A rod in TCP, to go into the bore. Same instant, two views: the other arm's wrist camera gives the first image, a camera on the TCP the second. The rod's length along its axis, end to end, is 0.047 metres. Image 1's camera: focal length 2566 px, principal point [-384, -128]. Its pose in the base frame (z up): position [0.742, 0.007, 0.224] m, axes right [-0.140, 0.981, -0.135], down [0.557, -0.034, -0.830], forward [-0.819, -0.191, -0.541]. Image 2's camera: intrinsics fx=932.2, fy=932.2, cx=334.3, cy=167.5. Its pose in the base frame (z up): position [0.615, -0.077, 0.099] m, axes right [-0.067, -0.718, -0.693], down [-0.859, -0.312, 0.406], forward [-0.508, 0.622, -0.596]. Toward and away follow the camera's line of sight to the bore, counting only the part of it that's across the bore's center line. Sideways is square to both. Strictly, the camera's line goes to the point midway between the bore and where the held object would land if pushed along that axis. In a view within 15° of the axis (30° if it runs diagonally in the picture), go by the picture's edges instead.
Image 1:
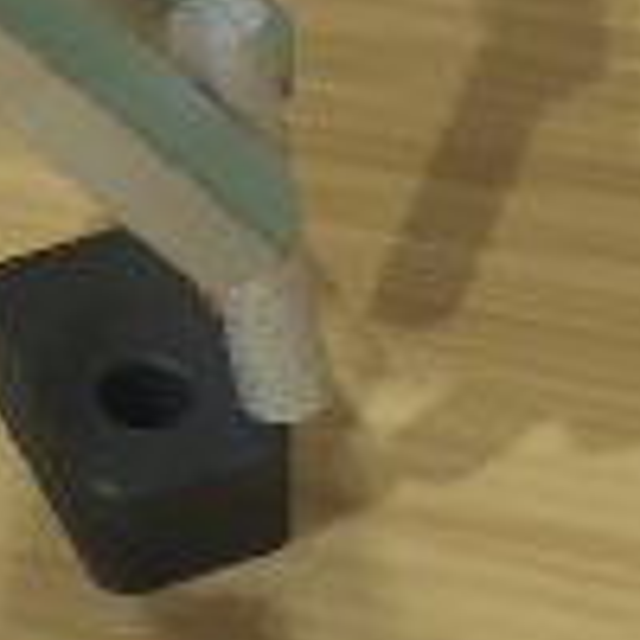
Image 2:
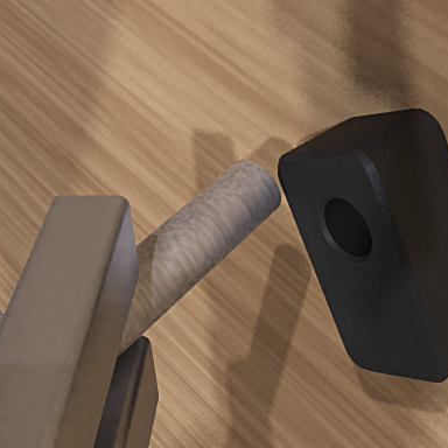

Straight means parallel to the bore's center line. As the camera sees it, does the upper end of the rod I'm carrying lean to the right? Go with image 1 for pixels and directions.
No

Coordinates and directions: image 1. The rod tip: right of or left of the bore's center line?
Right

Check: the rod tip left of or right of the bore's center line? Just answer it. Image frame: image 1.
Right

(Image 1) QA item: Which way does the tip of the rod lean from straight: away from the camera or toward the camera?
The tip leans 6° toward the camera.

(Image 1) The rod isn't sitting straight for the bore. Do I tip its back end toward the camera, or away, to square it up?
Toward

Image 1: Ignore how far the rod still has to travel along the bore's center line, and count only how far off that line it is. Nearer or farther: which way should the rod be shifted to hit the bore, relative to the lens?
Farther

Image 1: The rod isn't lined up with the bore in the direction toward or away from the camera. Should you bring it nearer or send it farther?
Farther

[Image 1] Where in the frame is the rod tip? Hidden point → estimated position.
[285, 393]

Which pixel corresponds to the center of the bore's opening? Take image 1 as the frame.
[144, 391]

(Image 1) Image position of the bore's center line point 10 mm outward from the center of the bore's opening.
[142, 324]

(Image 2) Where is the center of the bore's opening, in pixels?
[344, 229]

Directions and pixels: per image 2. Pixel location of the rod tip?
[256, 185]

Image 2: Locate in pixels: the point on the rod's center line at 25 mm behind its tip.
[145, 283]

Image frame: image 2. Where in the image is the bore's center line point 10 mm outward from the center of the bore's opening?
[297, 260]

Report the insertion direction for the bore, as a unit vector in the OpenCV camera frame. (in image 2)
[0.69, -0.41, 0.60]

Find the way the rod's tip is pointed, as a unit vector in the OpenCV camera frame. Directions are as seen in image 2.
[0.57, -0.54, 0.62]

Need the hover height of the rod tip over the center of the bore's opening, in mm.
4.4 mm

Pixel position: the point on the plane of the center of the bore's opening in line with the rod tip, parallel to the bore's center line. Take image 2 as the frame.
[276, 174]

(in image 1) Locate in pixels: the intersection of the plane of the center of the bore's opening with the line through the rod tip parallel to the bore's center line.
[285, 422]

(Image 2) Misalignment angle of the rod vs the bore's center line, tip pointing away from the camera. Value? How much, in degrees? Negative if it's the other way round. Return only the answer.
+2

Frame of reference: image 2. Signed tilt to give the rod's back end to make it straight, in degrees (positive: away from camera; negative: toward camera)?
+2°

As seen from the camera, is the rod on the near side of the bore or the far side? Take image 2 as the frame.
far
